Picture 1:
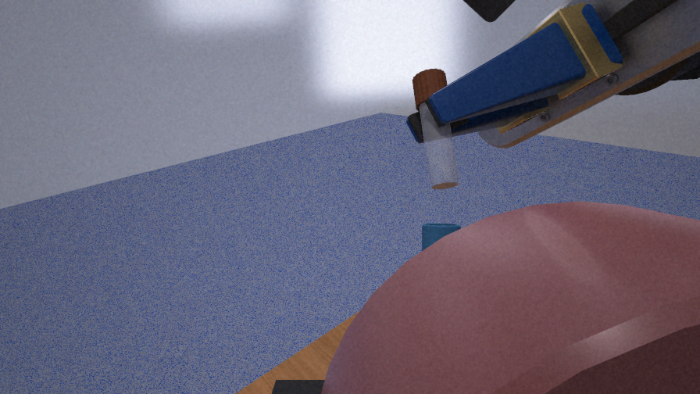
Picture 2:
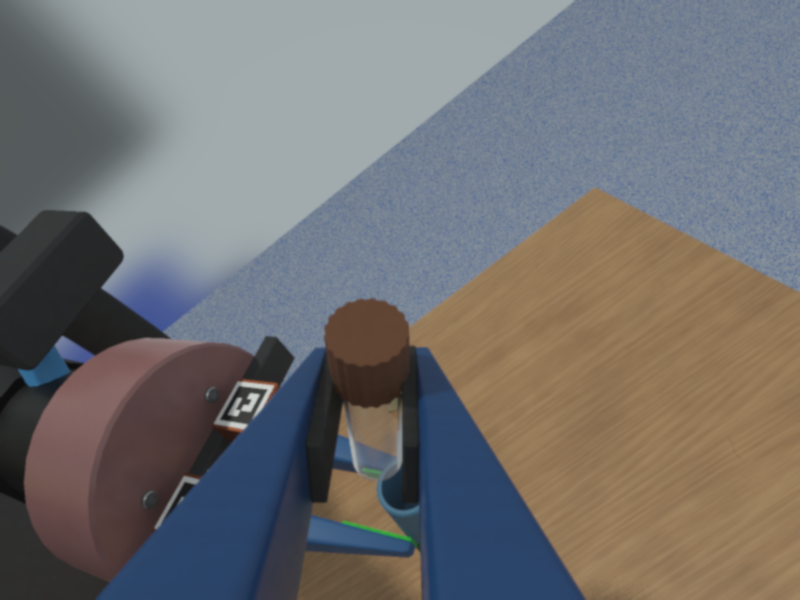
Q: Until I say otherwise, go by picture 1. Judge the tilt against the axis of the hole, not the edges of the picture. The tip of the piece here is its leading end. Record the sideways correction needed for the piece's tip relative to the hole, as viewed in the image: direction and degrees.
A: Left, 9°
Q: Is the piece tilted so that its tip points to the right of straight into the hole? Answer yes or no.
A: yes
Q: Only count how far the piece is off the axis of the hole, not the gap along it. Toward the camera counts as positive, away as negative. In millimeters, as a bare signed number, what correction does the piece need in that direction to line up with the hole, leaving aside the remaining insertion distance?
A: -2.0
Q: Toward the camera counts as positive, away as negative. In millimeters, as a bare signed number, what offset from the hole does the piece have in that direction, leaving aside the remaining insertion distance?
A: 2.0
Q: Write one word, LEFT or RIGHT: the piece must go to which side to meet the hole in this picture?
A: LEFT
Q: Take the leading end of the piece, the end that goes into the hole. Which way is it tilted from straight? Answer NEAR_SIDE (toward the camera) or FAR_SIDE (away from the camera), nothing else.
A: NEAR_SIDE
